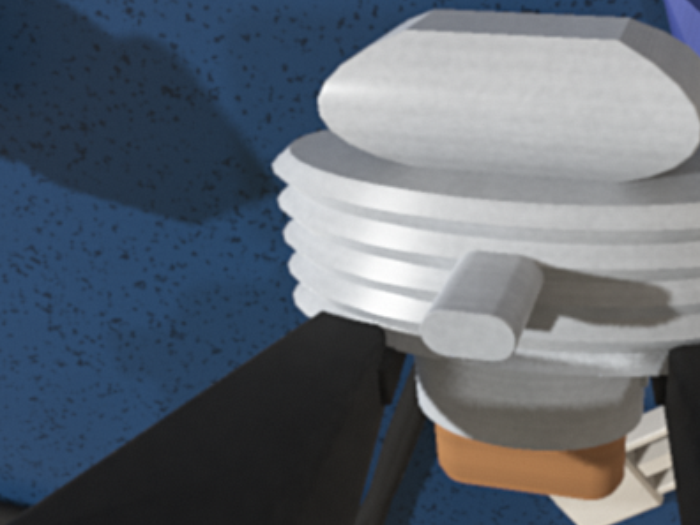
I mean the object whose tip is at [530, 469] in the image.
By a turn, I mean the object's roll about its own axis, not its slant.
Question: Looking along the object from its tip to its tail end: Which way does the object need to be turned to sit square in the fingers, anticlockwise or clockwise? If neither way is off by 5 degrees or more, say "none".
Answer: clockwise

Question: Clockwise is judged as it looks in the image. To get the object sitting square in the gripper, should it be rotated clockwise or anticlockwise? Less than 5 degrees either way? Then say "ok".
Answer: anticlockwise

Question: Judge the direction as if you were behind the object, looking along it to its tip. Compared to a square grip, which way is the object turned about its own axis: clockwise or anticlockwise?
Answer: clockwise

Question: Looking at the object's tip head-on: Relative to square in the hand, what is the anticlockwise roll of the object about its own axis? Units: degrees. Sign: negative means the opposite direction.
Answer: 11
